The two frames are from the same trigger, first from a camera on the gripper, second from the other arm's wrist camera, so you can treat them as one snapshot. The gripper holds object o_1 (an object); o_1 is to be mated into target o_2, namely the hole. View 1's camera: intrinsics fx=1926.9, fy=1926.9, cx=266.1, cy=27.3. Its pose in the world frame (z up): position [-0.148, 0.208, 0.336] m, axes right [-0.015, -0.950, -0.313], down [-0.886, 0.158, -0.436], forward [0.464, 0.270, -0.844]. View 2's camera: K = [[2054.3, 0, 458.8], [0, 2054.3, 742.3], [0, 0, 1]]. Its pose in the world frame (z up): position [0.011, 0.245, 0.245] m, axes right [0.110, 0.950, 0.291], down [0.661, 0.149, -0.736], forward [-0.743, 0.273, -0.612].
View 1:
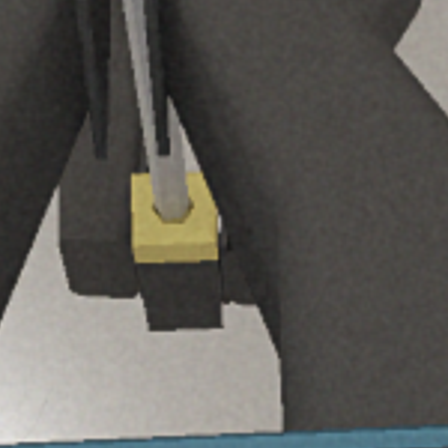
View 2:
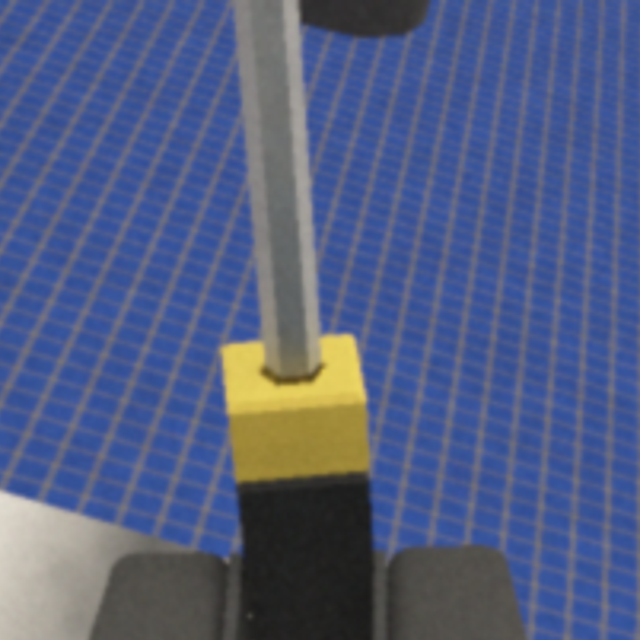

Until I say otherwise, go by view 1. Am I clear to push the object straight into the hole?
Yes. It's lined up and straight, so guide it straight in.

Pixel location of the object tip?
(172, 205)

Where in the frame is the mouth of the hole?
(173, 206)

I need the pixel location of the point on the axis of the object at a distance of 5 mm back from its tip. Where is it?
(169, 182)

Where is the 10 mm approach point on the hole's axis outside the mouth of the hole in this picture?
(167, 159)

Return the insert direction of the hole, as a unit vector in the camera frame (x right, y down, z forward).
[0.01, 0.46, 0.89]

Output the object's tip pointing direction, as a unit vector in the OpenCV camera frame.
[0.01, 0.46, 0.89]

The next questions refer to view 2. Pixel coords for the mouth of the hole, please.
(292, 368)

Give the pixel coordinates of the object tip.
(293, 365)

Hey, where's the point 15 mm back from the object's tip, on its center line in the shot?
(272, 95)

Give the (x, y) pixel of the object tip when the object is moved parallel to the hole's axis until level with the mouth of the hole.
(293, 368)

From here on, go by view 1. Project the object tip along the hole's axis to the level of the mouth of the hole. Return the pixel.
(172, 206)
